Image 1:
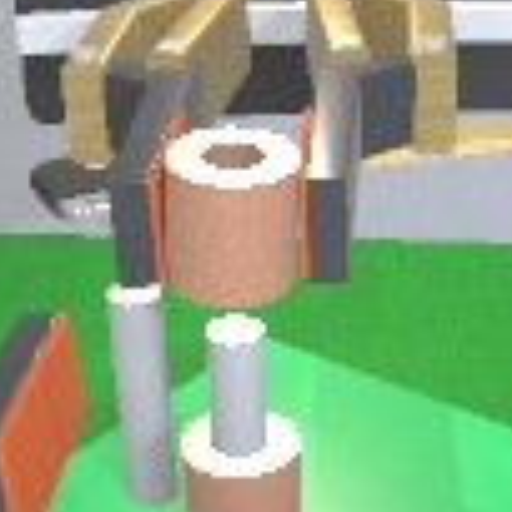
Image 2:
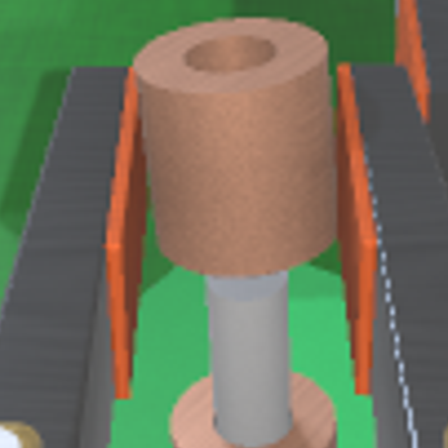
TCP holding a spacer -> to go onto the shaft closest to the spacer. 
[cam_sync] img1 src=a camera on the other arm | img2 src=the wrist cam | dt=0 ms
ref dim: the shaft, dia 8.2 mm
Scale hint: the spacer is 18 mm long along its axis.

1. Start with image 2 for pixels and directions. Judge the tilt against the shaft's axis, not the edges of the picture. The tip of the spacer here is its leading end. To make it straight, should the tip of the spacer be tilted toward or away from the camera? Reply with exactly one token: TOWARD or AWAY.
AWAY
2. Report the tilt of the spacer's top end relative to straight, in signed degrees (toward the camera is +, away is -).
-5°
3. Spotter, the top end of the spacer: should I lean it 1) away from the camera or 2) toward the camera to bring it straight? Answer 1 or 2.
2
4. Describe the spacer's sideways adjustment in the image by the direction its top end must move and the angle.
Right, 3°
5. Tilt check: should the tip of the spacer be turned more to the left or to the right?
left
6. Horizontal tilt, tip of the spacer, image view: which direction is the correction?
Left
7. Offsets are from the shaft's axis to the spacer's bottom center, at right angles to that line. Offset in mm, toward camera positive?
3 mm
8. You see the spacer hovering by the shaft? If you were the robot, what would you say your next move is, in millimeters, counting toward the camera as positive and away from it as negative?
-3 mm
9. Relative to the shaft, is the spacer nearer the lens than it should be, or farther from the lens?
Nearer
